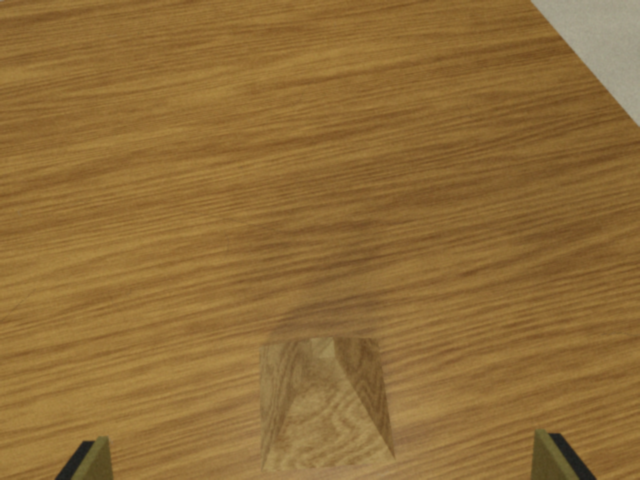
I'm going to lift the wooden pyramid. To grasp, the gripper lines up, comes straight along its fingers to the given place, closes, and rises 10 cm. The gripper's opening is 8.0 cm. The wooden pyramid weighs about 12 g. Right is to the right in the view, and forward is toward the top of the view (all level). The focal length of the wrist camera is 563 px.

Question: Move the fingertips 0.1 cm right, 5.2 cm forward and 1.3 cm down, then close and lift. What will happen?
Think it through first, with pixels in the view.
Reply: Open fingertips: (173, 275) and (475, 270)
Their height above the table: 3.5 cm
Way in: clear.
Between the pads: nothing. They close 0.3 cm to the side of it.
Answer: The fingers miss it, and close on air.
